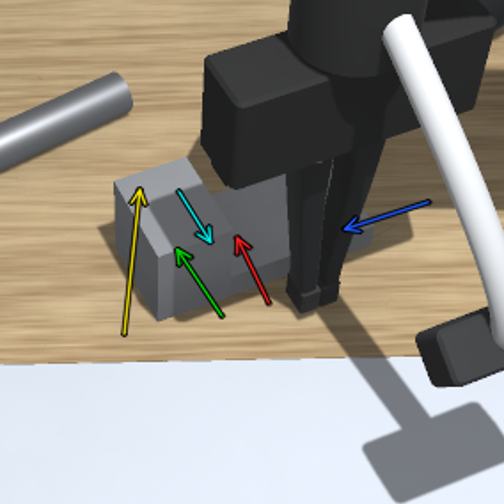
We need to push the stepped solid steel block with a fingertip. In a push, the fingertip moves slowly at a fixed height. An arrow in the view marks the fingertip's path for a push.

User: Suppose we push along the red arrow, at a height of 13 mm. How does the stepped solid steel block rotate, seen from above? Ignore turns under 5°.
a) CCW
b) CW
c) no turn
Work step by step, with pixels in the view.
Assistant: The push goes from [268, 303] to [237, 238].
In the view, it goes mostly up.
The center of mass is at [214, 233]. Projected to the push's height, it's at [213, 242].
The push's line passes right of the center of mass.
Pushing up, right of the center of mass, turns it counterclockwise.
Answer: a
